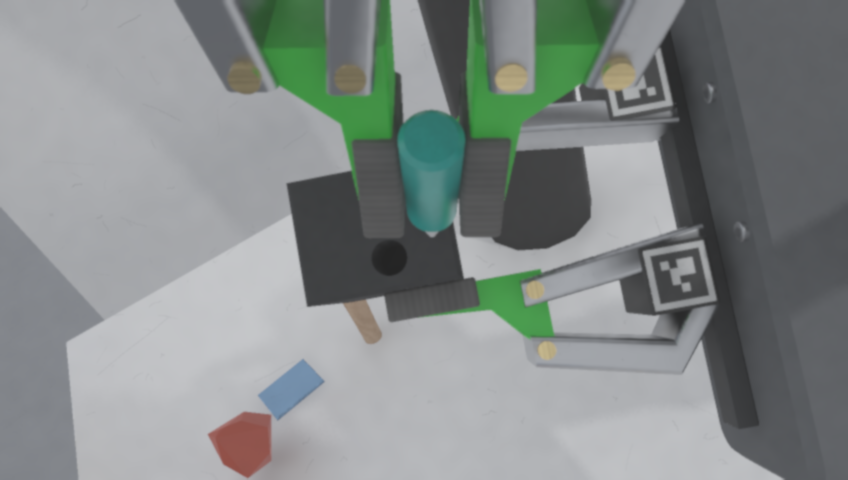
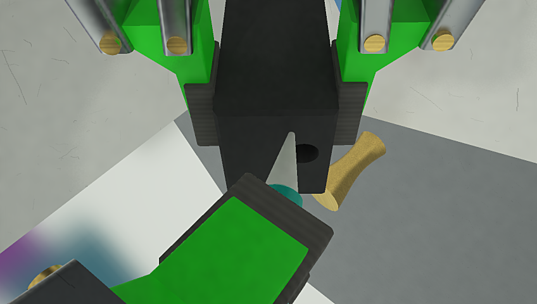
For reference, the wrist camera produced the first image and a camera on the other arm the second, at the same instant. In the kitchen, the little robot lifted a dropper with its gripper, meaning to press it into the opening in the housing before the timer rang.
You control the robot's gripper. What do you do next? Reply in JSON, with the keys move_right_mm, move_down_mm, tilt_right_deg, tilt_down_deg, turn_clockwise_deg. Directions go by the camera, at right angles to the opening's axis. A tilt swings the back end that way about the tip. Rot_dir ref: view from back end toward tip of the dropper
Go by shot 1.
{"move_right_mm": -10.6, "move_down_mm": 5.6, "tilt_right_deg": -3, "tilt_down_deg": 10, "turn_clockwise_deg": 0}
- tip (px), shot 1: x=432, y=233
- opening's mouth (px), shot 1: x=389, y=257
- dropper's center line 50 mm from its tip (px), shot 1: x=431, y=153
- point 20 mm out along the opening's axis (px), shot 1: x=377, y=253
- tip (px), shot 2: x=291, y=134
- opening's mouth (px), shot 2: x=303, y=153
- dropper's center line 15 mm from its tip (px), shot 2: x=282, y=180
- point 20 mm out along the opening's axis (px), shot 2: x=306, y=217
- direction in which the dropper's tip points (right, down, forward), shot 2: [0.17, -0.73, 0.66]
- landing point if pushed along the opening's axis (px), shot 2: x=291, y=126
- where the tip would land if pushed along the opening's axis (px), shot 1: x=432, y=234
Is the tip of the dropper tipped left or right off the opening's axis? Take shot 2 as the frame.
right
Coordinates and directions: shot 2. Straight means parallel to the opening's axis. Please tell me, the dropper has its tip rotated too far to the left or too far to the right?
Too far to the right.
